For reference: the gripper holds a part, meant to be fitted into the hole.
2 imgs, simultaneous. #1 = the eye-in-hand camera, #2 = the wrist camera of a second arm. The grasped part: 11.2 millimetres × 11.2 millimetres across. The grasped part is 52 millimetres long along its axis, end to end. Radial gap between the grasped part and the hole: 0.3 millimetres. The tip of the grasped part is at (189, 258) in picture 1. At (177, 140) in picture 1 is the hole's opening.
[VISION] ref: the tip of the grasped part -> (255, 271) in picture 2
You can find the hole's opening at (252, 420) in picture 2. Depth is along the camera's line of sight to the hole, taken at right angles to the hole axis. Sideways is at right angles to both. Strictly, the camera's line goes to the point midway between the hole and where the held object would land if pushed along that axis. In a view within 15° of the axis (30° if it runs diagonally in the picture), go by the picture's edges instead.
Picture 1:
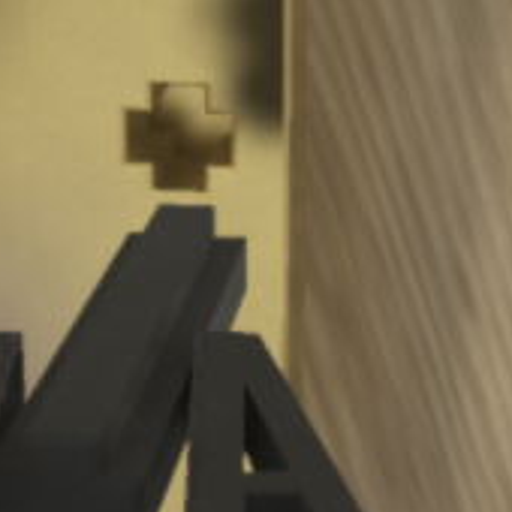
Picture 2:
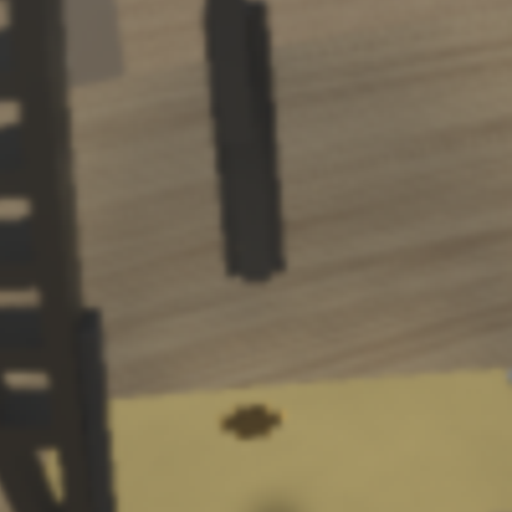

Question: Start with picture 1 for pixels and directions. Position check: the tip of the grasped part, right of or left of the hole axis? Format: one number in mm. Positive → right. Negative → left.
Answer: 6.8
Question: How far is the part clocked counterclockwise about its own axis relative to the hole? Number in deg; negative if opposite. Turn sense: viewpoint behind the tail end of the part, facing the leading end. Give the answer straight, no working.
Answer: 0
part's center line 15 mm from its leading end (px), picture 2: (249, 198)
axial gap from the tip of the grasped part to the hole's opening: 29.2 mm
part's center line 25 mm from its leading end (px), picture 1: (138, 360)
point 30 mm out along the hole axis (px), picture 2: (240, 284)
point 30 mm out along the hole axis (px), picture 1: (122, 229)
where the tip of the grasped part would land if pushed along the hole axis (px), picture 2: (265, 401)
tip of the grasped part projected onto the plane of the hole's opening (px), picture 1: (233, 169)
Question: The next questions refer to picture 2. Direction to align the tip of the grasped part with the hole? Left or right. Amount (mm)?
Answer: 2.9 mm left
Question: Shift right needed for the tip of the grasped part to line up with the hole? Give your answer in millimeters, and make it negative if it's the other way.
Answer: -2.9
